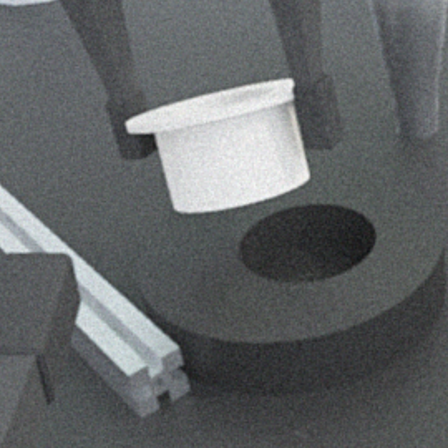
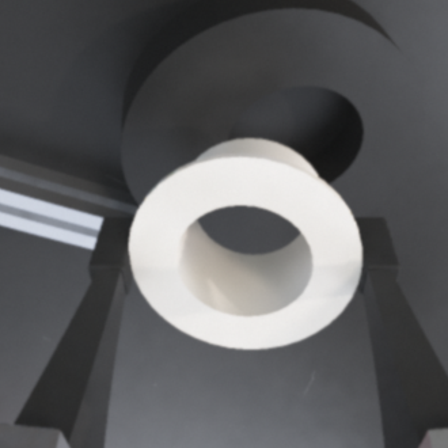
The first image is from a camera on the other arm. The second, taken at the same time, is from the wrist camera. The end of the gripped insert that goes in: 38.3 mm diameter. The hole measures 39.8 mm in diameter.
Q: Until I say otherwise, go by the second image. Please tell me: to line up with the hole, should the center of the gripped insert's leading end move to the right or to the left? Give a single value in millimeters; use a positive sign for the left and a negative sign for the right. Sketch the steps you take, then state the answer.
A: Leading end at (251, 206), hole at (296, 145)
Gap along the axis ≈ 17.8 mm
Pushed straight in, it lands at (241, 162)
Its miss has a component of 57.7 px to the left
Scale that way ≈ 3.55 px/mm
Offset = 57.7 / 3.55 = 16.3 mm
=> -16.3
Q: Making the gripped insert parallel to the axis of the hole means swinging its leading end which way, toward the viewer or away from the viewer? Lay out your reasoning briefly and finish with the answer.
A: Leading end at (251, 206)
20 mm back along its center line: (245, 250)
If it were straight, that would be at (265, 266)
The difference has a component of 16.8 px toward the viewer
At about 2.71 px/mm, that's 16.8 / 2.71 = 6.2 mm
Its tail end leans asin(6.2 / 20) = 18° that way, so its leading end points away from the viewer
=> Toward
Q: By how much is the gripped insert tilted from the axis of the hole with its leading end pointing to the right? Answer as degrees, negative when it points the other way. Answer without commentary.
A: 9
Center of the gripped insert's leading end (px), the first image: (241, 190)
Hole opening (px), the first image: (307, 241)
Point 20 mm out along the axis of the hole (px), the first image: (298, 181)
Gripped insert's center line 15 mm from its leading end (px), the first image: (228, 138)
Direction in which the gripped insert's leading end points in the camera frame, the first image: [0.22, 0.94, 0.26]
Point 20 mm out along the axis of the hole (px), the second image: (313, 194)
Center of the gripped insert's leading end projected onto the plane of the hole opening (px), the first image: (251, 243)
